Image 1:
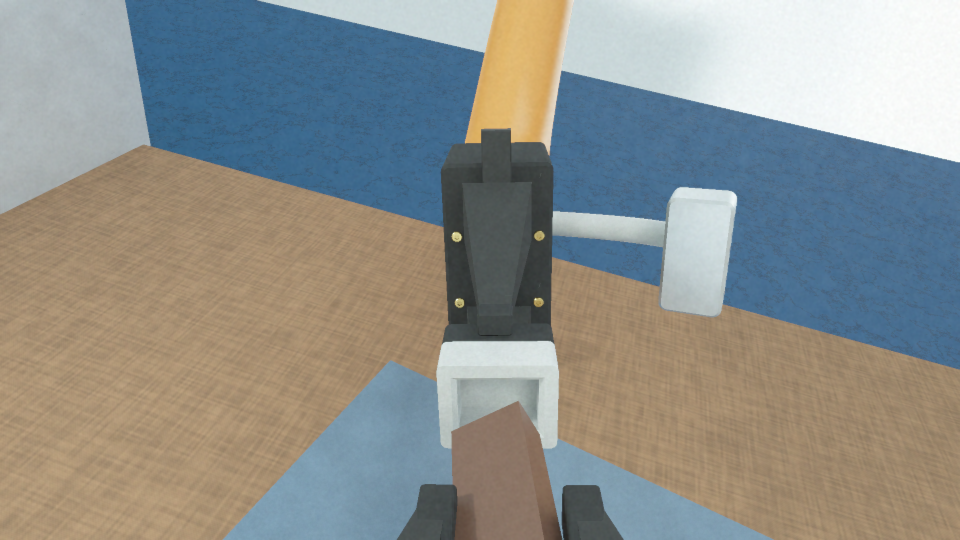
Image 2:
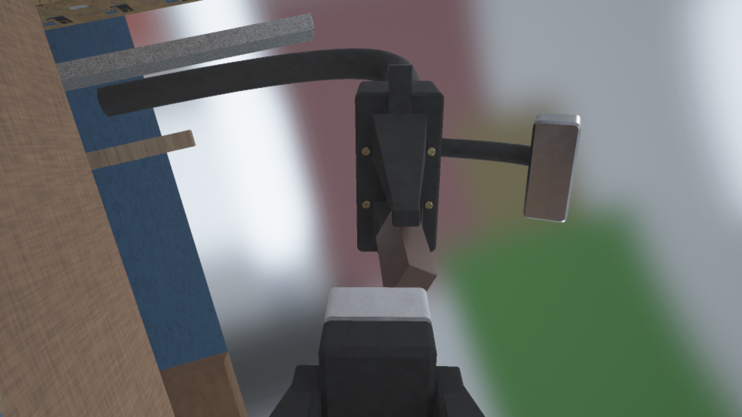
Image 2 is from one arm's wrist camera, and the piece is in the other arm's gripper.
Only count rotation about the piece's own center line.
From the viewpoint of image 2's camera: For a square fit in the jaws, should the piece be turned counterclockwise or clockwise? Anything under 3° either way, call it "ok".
counterclockwise

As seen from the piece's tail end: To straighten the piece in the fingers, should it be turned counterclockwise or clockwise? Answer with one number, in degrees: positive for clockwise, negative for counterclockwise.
26

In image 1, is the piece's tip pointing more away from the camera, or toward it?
away

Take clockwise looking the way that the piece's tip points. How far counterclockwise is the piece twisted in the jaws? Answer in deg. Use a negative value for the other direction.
26

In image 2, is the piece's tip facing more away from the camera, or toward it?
toward

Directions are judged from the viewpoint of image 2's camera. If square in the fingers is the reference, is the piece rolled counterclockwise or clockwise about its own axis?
clockwise
